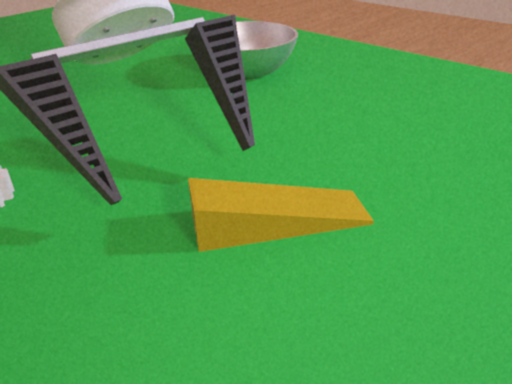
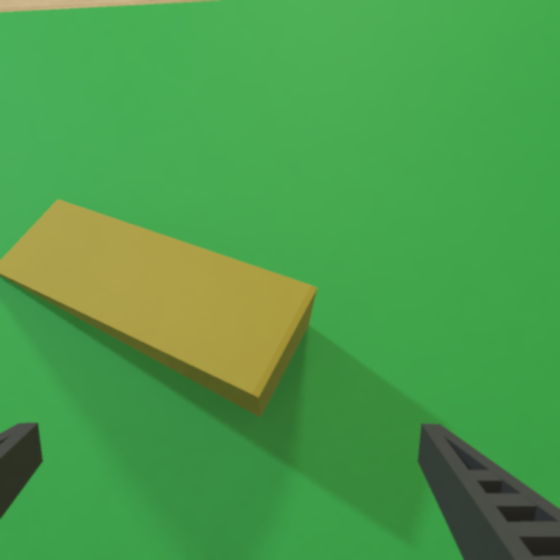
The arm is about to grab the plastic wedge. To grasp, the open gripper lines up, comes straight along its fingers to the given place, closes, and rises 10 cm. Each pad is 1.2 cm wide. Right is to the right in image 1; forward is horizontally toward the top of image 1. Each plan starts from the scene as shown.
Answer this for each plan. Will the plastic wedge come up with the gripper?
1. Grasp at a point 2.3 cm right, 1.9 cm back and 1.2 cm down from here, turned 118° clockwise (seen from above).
Yes
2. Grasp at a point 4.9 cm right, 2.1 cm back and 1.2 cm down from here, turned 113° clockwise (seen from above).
Yes
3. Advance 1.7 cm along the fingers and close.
No
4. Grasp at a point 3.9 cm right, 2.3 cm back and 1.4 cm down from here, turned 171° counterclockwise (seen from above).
No
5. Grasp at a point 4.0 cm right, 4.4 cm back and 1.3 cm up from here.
No
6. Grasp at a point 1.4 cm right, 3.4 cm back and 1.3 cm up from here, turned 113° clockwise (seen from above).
No
